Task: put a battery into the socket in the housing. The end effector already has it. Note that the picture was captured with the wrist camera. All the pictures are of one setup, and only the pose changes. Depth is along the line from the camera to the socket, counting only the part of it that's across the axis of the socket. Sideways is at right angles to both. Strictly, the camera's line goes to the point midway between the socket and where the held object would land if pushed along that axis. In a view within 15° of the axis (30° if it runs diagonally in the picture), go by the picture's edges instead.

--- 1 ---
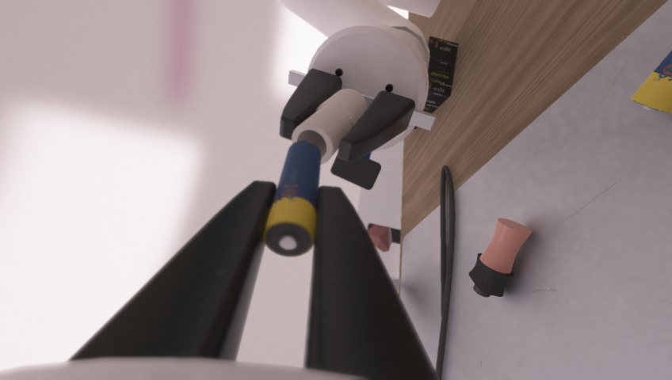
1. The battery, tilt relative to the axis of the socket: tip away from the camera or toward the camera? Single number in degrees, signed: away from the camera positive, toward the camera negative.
14
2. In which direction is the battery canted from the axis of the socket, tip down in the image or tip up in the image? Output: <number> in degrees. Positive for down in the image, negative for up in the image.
-16
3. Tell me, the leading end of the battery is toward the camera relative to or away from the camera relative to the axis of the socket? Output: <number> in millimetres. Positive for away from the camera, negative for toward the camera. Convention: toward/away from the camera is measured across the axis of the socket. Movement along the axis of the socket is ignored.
-2.7
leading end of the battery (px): (304, 155)
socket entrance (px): (311, 145)
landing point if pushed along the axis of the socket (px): (316, 143)

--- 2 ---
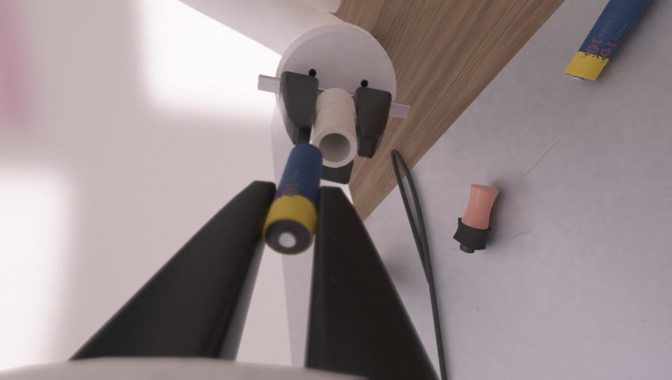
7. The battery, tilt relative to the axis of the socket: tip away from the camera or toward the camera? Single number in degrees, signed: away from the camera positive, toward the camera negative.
3
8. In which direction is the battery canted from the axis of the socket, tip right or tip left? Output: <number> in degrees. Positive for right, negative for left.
1
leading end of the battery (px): (306, 158)
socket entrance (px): (334, 148)
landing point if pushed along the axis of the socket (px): (308, 146)

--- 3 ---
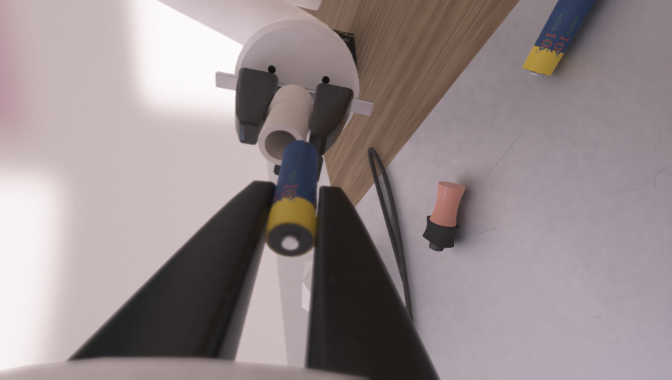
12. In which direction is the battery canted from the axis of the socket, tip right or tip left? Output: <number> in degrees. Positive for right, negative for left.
-1
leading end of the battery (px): (300, 155)
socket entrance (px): (281, 145)
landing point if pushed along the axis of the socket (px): (302, 146)

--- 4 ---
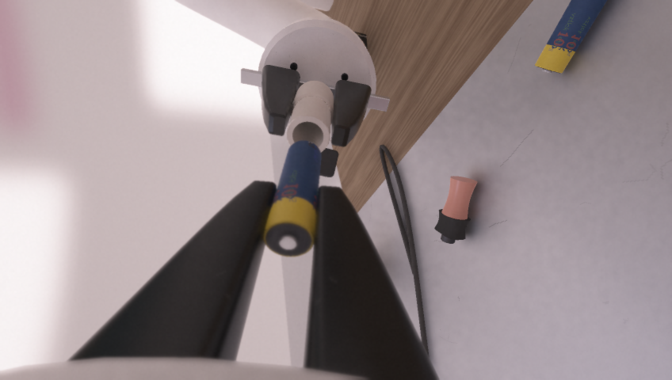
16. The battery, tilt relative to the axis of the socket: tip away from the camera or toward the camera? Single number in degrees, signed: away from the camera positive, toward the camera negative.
0
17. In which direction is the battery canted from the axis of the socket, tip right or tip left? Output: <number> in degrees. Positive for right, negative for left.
0
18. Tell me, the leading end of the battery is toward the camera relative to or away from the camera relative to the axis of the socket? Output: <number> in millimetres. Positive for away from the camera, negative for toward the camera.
0.0
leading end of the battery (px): (304, 155)
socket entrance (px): (308, 136)
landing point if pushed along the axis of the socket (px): (308, 136)

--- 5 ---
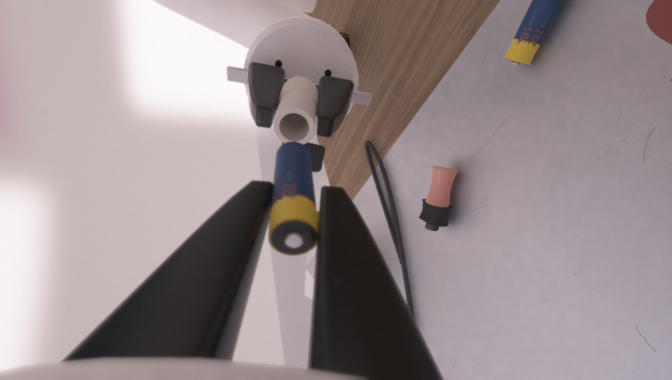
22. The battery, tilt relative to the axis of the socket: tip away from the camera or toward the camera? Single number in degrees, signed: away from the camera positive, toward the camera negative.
2
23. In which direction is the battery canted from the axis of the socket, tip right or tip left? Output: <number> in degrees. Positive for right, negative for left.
-4
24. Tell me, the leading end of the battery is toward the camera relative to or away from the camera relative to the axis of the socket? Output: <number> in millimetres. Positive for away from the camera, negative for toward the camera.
0.9
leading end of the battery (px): (293, 156)
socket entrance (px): (294, 127)
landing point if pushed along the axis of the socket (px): (297, 129)

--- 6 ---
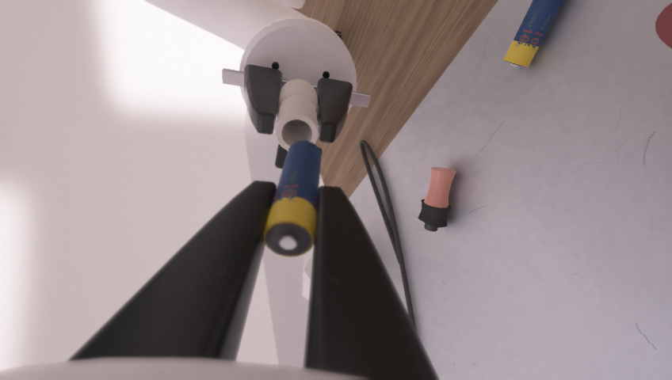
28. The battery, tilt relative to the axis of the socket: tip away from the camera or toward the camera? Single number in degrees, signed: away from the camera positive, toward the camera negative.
0
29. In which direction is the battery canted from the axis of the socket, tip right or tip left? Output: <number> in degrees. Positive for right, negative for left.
5
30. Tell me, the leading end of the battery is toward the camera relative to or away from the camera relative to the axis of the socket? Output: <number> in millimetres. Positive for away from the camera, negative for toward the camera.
-1.1
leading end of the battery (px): (304, 155)
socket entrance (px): (297, 134)
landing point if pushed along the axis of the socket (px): (304, 132)

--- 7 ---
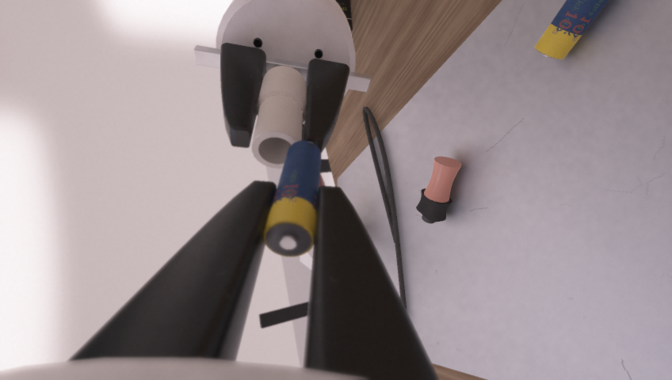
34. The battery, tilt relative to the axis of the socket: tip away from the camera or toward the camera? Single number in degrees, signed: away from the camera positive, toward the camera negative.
12
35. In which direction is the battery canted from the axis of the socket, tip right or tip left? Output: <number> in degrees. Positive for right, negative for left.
5
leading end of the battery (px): (304, 155)
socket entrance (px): (276, 151)
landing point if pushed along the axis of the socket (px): (304, 151)

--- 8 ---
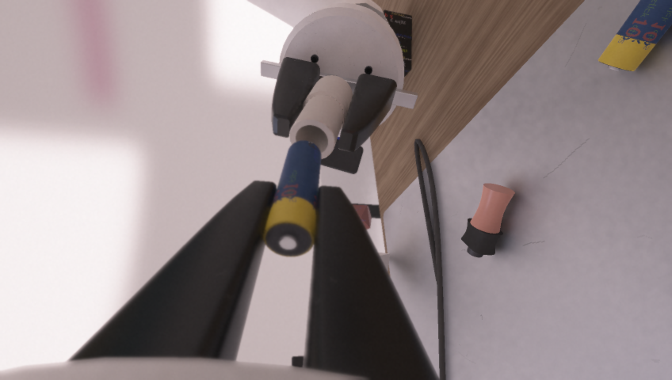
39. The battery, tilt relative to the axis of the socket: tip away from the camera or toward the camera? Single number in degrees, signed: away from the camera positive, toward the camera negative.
7
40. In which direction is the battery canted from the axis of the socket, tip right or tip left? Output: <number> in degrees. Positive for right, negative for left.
-7
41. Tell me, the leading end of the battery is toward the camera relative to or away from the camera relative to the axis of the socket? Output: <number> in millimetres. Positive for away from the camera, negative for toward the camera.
1.7
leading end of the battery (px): (304, 155)
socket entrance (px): (311, 140)
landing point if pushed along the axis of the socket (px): (310, 143)
